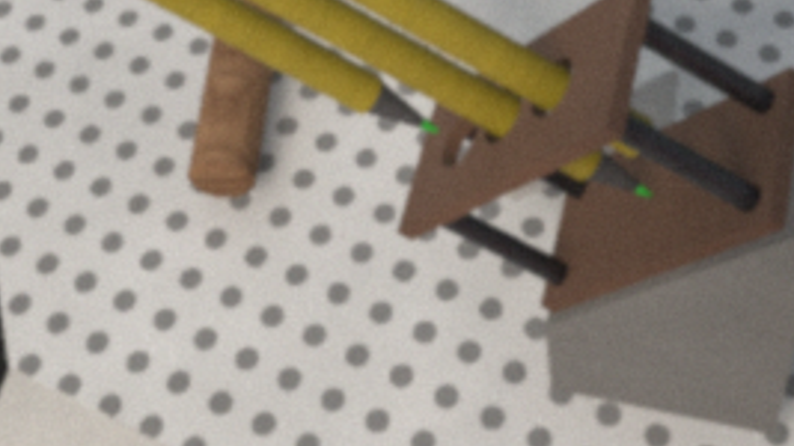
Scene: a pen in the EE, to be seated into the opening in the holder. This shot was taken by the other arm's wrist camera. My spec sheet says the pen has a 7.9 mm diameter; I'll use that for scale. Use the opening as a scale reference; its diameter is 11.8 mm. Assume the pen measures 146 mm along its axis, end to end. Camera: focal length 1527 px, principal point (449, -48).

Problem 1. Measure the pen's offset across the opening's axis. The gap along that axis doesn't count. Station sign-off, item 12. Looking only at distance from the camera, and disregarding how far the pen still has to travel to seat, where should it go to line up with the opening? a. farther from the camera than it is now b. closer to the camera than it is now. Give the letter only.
a
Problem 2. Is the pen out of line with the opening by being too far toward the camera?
Yes
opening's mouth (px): (460, 139)
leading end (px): (437, 131)
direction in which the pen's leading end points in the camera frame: [0.82, 0.48, 0.31]
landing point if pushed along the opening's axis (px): (467, 147)
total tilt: 0 degrees
